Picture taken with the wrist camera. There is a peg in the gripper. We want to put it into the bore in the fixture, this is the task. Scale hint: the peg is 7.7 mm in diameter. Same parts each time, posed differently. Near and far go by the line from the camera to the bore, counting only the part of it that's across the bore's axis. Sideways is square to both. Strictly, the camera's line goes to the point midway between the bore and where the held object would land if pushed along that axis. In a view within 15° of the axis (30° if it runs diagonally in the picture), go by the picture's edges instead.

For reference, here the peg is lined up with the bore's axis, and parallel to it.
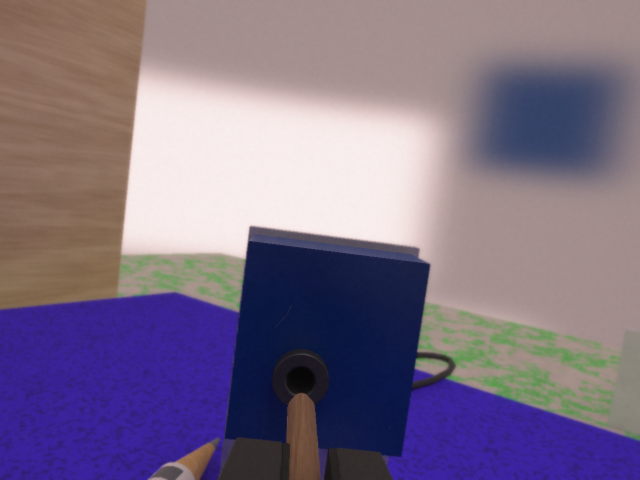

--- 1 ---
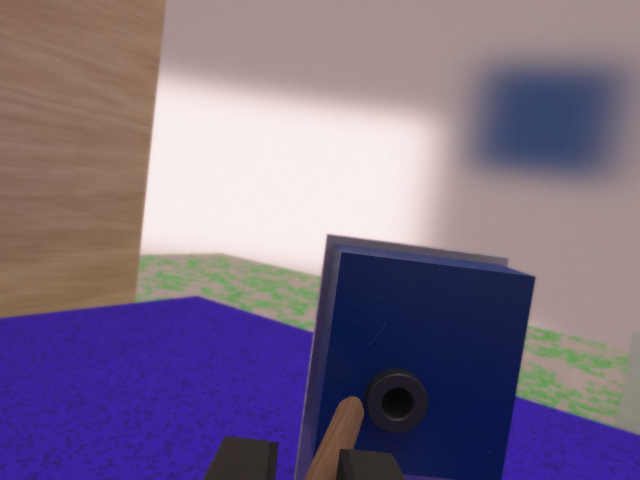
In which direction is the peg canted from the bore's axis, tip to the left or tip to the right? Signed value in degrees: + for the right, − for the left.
14

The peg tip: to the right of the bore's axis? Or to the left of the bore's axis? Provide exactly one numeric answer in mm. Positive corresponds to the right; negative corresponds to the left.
-12

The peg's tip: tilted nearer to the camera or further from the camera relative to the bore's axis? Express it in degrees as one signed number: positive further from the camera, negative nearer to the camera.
6

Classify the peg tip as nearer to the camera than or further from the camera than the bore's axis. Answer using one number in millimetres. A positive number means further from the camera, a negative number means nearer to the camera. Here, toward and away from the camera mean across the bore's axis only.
-6
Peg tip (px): [353, 405]
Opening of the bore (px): [397, 404]
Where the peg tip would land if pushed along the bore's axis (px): [351, 399]
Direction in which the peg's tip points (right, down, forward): [0.22, -0.08, 0.97]

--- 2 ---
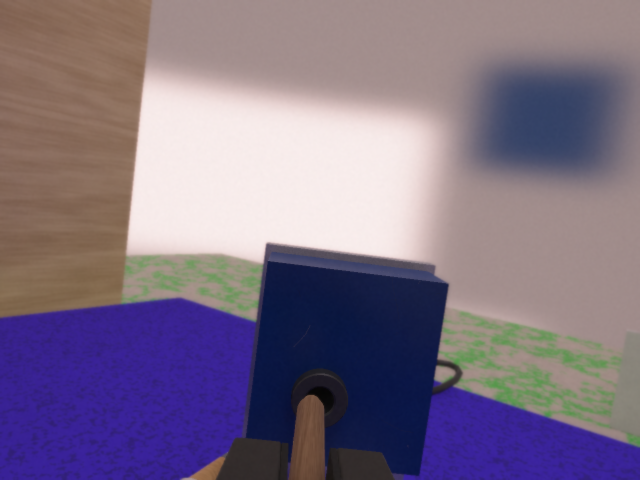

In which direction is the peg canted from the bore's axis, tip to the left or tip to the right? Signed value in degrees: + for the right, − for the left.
3

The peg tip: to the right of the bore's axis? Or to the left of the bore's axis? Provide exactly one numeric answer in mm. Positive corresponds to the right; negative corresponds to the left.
-3

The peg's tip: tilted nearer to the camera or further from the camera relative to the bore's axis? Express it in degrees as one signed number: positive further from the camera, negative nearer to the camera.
1

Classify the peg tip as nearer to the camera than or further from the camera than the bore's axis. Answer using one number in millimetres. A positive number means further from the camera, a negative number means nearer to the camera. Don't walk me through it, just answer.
-6
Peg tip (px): [311, 403]
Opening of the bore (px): [319, 401]
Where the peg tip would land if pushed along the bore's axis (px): [309, 383]
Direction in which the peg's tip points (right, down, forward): [0.01, -0.08, 1.00]

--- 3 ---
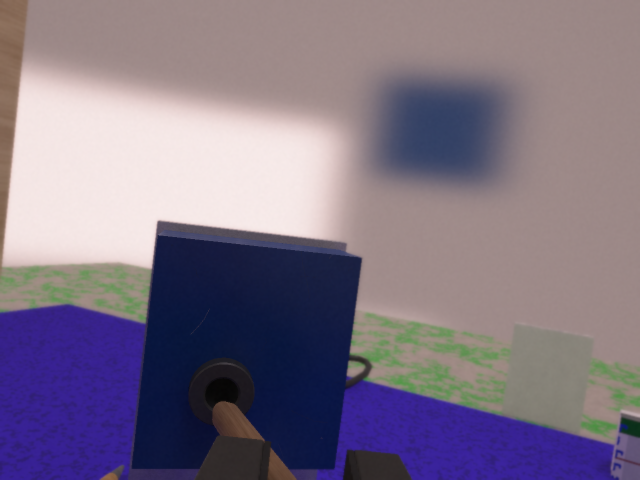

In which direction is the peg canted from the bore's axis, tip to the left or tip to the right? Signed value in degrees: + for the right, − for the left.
-13

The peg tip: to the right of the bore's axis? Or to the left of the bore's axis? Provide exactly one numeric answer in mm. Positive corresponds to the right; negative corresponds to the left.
0

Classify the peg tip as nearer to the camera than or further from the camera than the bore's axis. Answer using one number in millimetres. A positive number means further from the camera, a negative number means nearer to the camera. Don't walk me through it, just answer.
4
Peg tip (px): [221, 410]
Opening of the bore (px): [222, 395]
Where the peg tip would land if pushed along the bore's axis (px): [221, 409]
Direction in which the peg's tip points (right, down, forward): [-0.44, -0.05, 0.90]

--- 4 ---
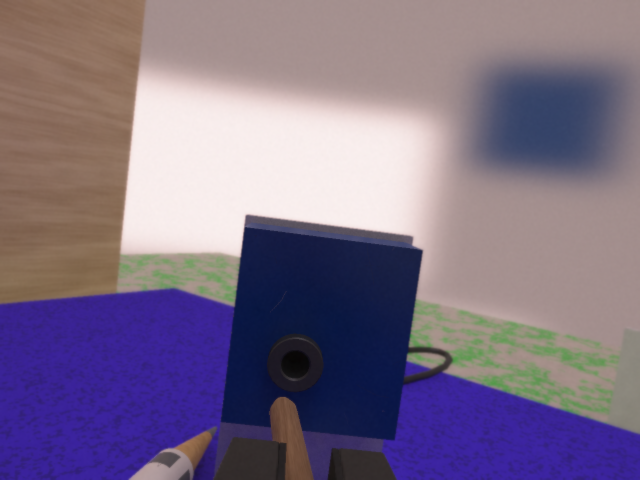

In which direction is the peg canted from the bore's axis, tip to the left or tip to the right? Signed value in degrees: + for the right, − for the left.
-5

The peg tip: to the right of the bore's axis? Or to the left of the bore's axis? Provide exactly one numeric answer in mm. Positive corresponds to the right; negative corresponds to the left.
-4

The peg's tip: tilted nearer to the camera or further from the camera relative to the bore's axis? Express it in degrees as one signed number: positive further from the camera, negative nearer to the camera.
2

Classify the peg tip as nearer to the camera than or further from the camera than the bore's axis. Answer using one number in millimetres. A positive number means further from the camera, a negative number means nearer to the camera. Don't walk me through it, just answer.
5
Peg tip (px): [282, 405]
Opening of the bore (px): [295, 365]
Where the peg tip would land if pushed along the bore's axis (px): [283, 381]
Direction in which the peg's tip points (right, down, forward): [-0.14, -0.06, 0.99]

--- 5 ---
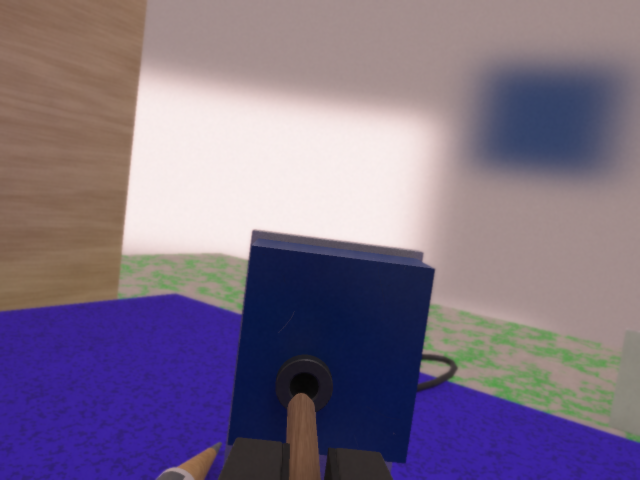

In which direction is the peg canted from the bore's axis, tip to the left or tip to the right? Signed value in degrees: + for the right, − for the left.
0

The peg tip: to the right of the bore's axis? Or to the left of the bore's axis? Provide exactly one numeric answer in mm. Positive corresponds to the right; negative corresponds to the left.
-1

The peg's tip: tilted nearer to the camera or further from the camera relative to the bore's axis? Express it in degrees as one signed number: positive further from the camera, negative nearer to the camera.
0

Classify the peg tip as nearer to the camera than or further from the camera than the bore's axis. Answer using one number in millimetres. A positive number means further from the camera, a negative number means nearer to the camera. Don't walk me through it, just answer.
-1
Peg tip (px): [301, 401]
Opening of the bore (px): [304, 387]
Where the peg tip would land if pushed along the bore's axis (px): [300, 383]
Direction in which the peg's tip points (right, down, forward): [-0.05, -0.09, 1.00]

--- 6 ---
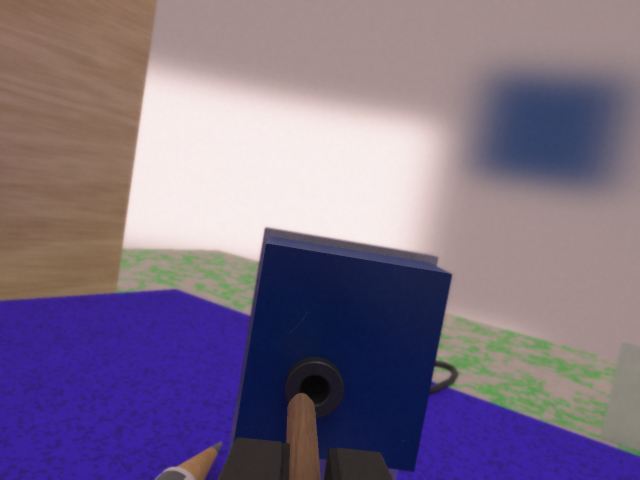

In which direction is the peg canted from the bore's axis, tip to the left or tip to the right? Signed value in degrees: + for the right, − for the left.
0

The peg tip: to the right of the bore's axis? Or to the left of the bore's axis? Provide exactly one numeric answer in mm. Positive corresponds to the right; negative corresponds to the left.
-4

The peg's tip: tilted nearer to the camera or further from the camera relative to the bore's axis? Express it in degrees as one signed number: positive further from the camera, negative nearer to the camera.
0

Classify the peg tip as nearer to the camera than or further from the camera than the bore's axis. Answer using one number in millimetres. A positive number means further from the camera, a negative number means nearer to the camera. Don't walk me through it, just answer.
-1
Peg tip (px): [301, 401]
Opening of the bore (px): [314, 390]
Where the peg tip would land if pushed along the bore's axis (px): [300, 388]
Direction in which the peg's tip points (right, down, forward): [-0.05, -0.09, 1.00]

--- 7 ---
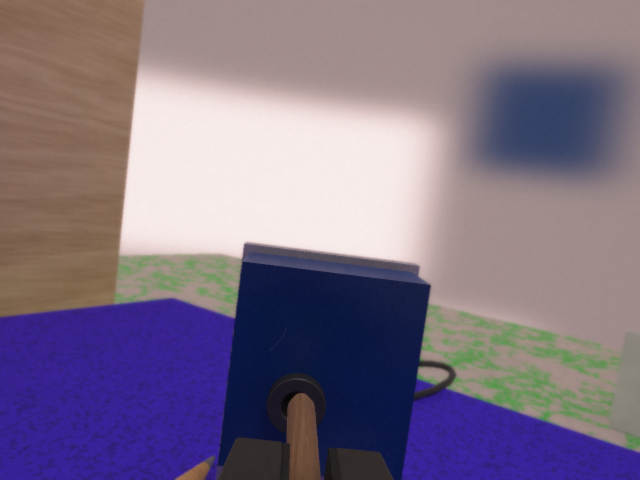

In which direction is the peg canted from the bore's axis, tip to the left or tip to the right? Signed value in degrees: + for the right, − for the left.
0

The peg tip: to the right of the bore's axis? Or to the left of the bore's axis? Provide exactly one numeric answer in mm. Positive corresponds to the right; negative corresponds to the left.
1

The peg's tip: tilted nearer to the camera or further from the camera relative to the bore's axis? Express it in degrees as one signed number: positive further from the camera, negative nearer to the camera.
0

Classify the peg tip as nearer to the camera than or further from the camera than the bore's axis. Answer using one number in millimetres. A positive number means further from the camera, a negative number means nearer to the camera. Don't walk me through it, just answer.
-6
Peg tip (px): [301, 401]
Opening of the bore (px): [296, 407]
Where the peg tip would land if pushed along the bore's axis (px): [300, 389]
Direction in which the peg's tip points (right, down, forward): [-0.05, -0.09, 1.00]
